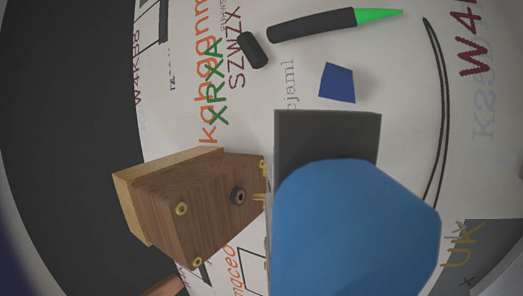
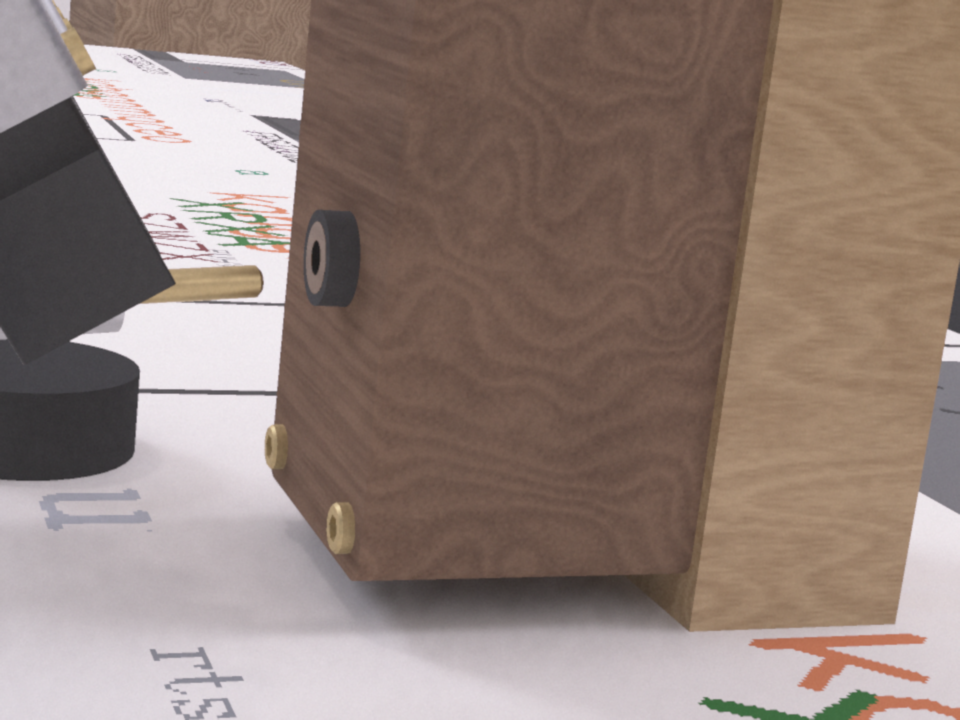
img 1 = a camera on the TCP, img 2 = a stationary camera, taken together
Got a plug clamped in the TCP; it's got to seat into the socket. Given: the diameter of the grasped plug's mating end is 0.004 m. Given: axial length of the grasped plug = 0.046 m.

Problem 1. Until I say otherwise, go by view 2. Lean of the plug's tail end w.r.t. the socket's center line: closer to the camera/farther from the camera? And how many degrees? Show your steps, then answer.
Tip at [259, 281]
10 mm back along its center line: [180, 285]
If it were straight, that would be at [177, 277]
The difference has a component of 1.8 px closer to the camera
At about 1.65 px/mm, that's 1.8 / 1.65 = 1.1 mm
Its tail end leans asin(1.1 / 10) = 6° that way, so its tip points farther from the camera
Answer: Closer, 6°
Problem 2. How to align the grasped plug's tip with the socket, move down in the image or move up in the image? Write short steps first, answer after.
Tip at [259, 281], socket at [316, 257]
Gap along the axis ≈ 6.8 mm
Pushed straight in, it lands at [314, 283]
Its miss has a component of 25.5 px down in the image
Scale that way ≈ 8.18 px/mm
Offset = 25.5 / 8.18 = 3.1 mm
Answer: Up
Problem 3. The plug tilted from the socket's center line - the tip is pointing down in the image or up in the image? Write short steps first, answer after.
Tip at [259, 281]
10 mm back along its center line: [180, 285]
If it were straight, that would be at [177, 277]
The difference has a component of 7.2 px down in the image
At about 8.42 px/mm, that's 7.2 / 8.42 = 0.9 mm
Its tail end leans asin(0.9 / 10) = 5° that way, so its tip points up in the image
Answer: Up
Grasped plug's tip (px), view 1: [252, 196]
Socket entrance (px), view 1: [240, 196]
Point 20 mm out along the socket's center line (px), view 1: [269, 203]
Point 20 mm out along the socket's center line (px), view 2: [152, 250]
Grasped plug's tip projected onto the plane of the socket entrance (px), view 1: [243, 194]
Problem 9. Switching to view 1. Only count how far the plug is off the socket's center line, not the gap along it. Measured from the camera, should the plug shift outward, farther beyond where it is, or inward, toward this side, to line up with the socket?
Inward
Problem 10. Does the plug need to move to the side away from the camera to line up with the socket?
No
